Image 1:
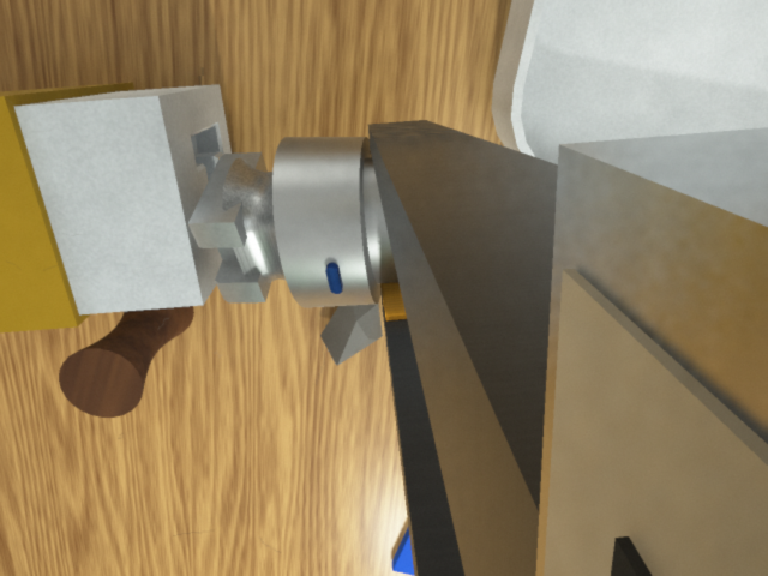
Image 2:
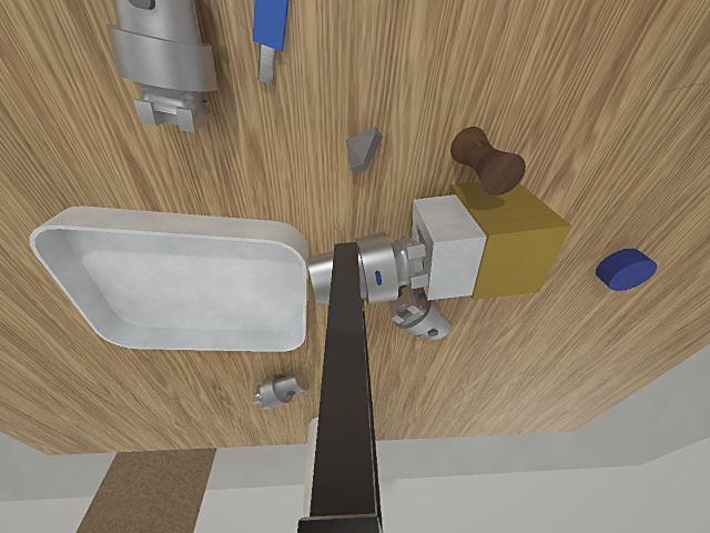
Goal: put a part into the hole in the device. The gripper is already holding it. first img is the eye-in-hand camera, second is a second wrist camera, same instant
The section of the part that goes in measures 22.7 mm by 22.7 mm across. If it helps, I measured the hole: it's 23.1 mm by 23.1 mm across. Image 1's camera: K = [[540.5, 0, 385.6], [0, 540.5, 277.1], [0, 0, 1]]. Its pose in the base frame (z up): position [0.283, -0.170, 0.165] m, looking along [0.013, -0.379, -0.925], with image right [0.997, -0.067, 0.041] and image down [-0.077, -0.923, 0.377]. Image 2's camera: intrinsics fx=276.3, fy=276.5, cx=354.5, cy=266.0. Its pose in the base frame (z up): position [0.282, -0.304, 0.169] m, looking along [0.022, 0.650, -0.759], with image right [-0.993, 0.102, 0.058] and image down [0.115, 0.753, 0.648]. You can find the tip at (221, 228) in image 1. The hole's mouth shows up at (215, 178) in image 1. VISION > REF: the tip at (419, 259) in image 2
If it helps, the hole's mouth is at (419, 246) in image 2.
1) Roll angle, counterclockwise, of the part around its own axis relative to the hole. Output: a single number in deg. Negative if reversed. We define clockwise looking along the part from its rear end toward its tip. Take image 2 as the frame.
24

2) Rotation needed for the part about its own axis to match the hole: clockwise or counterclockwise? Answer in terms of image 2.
Clockwise
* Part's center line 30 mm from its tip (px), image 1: (358, 224)
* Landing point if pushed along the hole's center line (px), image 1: (196, 230)
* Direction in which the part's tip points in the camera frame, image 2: [0.98, -0.20, 0.09]
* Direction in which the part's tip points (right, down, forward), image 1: [-0.99, 0.02, 0.11]
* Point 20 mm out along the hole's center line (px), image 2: (387, 250)

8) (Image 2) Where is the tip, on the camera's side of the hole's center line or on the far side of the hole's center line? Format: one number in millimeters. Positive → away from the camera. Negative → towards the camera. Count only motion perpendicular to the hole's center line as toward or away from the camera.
-20.5

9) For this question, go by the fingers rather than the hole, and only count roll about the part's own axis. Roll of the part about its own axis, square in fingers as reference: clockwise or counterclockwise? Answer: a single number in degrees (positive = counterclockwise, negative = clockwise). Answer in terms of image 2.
24
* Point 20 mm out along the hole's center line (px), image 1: (296, 172)

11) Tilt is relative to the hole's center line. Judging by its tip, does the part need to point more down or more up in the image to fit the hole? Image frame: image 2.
down
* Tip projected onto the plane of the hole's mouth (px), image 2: (428, 258)

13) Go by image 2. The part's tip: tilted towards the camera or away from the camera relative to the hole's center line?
Away

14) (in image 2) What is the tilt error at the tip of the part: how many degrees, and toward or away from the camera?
7° away from the camera

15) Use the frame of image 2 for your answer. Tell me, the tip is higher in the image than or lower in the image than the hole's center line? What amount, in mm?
Lower, 7.9 mm
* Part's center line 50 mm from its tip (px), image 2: (330, 278)
